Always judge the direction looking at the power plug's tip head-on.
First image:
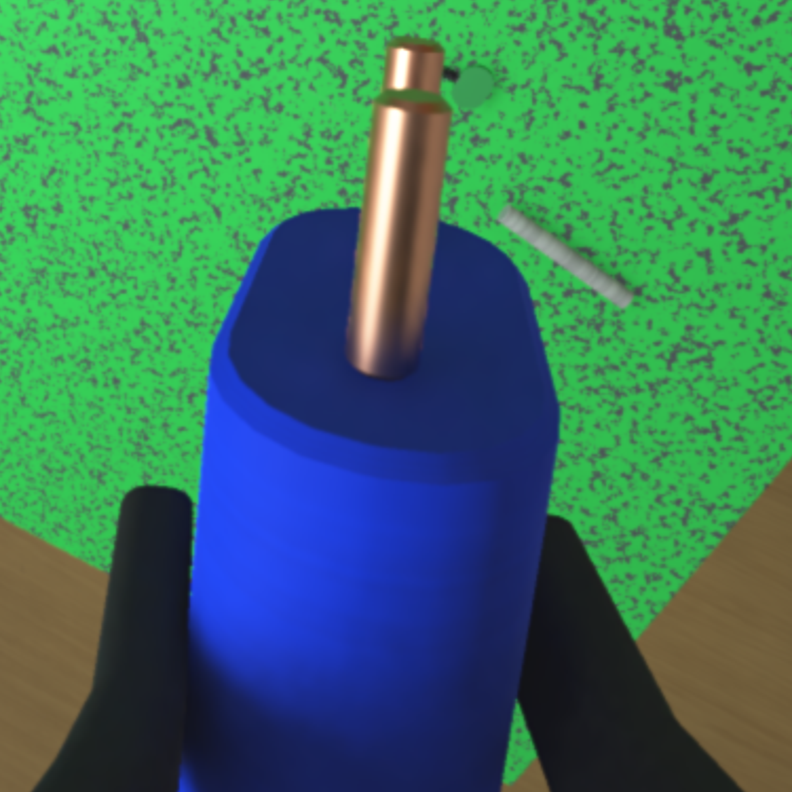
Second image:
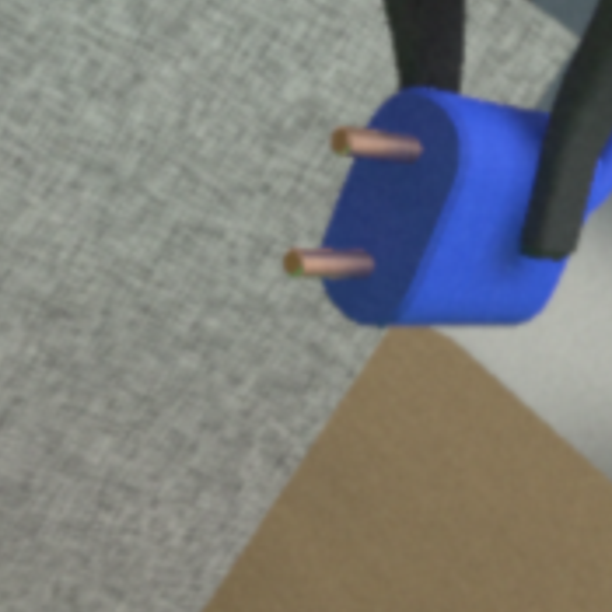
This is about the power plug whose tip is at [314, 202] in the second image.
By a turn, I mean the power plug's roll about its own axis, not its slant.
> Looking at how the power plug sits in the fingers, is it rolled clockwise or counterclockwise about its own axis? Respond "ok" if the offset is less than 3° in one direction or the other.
clockwise
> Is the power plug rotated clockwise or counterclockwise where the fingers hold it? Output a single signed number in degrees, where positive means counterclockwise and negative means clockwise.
-12
